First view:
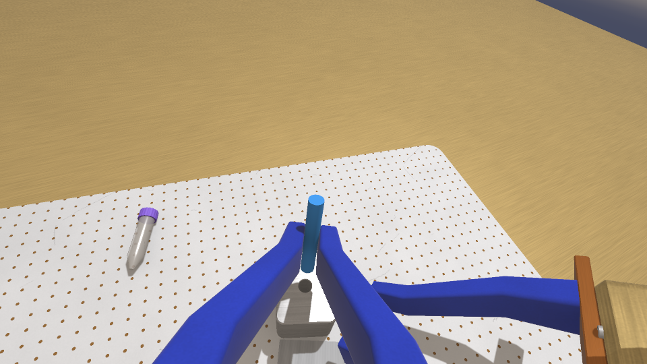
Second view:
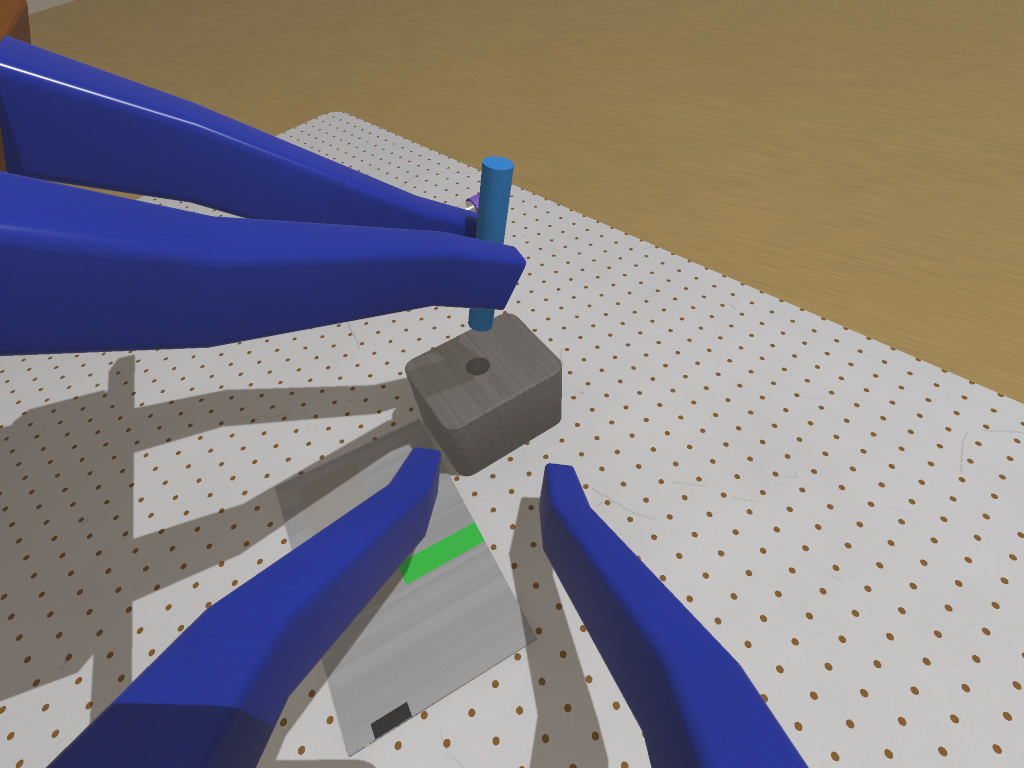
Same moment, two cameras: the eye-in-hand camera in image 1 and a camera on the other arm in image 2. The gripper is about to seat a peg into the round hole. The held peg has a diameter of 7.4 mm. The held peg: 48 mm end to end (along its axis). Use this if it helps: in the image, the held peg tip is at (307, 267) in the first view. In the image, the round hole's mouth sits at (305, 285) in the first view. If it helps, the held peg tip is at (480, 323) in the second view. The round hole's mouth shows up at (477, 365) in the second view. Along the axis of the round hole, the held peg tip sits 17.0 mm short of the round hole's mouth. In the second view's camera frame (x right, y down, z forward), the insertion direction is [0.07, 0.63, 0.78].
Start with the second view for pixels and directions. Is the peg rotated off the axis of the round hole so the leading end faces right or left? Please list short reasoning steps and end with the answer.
Leading end at (480, 323)
30 mm back along its center line: (490, 233)
If it were straight, that would be at (465, 238)
The difference has a component of 25.4 px right
At about 3.91 px/mm, that's 25.4 / 3.91 = 6.5 mm
Its top leans asin(6.5 / 30) = 13° that way, so its leading end points left
Answer: left
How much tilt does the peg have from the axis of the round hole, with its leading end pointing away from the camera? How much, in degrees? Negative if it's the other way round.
-4
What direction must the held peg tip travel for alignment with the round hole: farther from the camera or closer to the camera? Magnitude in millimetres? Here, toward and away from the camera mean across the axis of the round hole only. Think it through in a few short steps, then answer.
The second view: leading end at (480, 323), round hole at (477, 365)
The first view: leading end at (307, 267), round hole at (305, 285)
Let g be the gap along the axis, d the offset away from the second view's camera, and s the offset to the right in the second view
s ≈ 3.2 mm
In the second view it looks 12.1 mm out along the axis: 0.67 g + 0.75 d - 0.01 s = 12.1
In the first view it looks -0.3 mm across the axis (right is positive): -0.97 d + 0.24 s = -0.3
Solving: g = 16.9 mm, d = 1.1 mm
Answer: closer, 1.1 mm
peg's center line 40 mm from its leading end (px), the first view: (314, 213)
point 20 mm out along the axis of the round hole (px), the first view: (307, 271)
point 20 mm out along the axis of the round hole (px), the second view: (468, 320)
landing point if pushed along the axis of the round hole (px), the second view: (486, 361)
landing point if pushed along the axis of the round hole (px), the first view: (305, 280)
